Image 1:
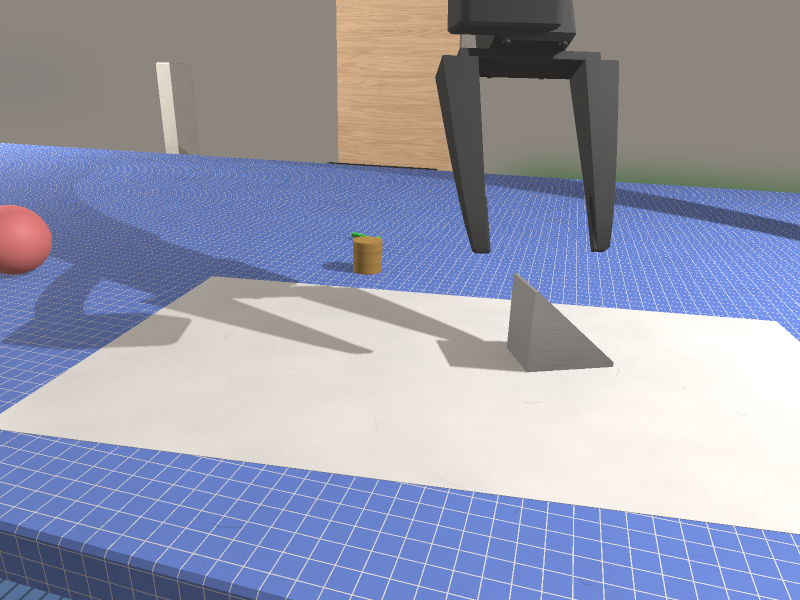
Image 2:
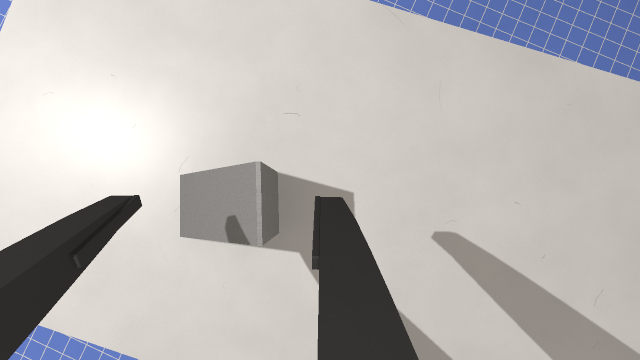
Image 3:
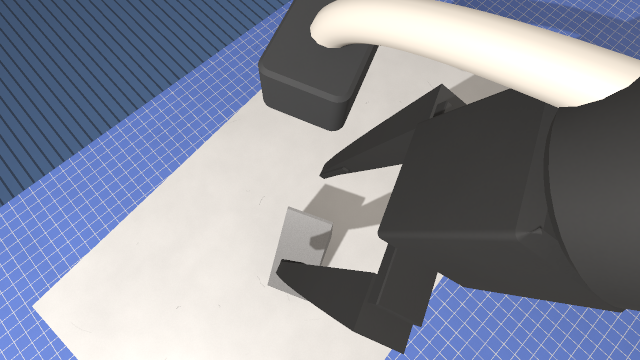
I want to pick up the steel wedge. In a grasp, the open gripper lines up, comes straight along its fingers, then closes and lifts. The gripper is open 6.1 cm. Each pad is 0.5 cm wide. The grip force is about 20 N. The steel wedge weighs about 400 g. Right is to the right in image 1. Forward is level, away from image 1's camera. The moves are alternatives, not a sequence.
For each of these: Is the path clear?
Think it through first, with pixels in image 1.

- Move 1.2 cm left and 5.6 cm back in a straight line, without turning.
Path of the gripper's tip: (541, 251) to (543, 283)
Height above the table: 6.8 cm to 6.8 cm
Nothing is in the way.
Answer: Yes

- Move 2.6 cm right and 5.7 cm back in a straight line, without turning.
Path of the gripper's tip: (541, 251) to (623, 285)
Height above the table: 6.8 cm to 6.8 cm
Nothing is in the way.
Answer: Yes

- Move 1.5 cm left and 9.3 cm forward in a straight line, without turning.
Path of the gripper's tip: (541, 251) to (492, 216)
Height above the table: 6.8 cm to 6.8 cm
Nothing is in the way.
Answer: Yes
